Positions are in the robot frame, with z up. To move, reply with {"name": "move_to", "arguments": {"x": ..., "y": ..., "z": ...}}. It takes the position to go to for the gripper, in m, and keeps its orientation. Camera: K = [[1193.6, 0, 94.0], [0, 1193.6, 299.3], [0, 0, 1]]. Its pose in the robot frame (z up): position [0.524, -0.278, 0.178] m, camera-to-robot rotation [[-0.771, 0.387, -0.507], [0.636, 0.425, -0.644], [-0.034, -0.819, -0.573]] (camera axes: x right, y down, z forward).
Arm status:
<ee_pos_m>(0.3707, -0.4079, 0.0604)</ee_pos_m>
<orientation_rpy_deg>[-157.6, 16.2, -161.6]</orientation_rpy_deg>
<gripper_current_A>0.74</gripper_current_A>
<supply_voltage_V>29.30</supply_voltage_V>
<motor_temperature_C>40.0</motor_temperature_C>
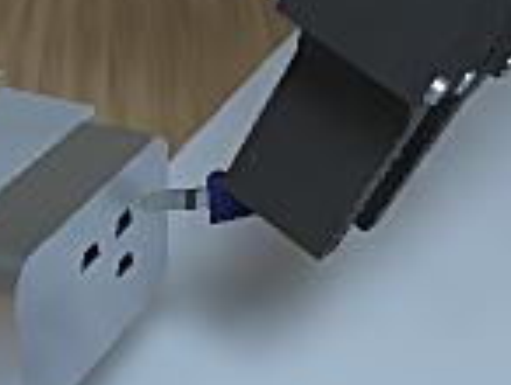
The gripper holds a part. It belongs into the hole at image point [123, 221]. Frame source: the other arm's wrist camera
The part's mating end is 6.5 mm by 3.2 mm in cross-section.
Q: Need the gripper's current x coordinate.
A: 0.3707 m
